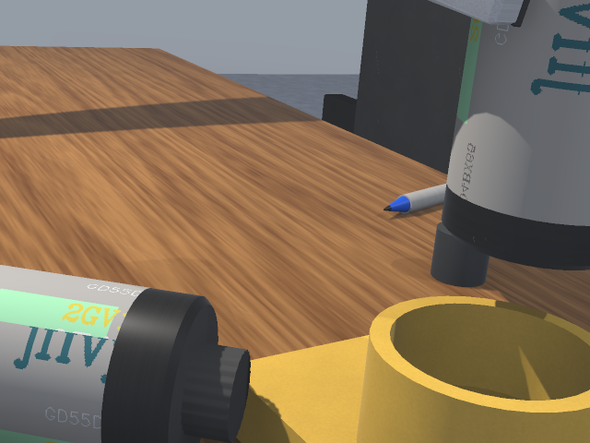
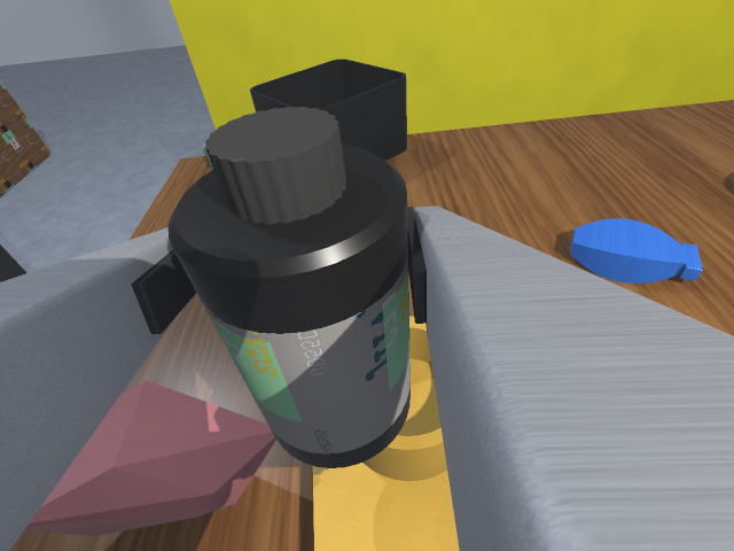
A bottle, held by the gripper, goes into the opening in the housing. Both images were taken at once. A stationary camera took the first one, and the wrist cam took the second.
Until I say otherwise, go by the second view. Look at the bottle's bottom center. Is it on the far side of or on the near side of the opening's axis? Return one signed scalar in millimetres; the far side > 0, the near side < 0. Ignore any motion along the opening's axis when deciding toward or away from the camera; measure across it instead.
-17
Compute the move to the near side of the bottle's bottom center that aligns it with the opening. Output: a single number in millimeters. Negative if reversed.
-17
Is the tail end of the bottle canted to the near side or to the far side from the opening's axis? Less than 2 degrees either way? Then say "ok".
ok
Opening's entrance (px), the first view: [494, 346]
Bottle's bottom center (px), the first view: [532, 237]
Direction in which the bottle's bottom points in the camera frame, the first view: [-0.09, 0.94, 0.32]
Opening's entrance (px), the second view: [405, 375]
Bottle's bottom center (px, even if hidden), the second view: [339, 397]
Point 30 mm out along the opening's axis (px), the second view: [404, 329]
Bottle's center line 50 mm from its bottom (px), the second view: [314, 295]
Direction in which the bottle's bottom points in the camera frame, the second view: [0.08, 0.73, 0.67]
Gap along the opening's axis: 19 mm
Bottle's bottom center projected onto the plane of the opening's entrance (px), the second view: [346, 423]
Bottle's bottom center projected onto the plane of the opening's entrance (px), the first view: [520, 304]
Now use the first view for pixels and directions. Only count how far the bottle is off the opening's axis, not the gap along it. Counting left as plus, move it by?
5 mm
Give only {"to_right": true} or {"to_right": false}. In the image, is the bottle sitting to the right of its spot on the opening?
{"to_right": true}
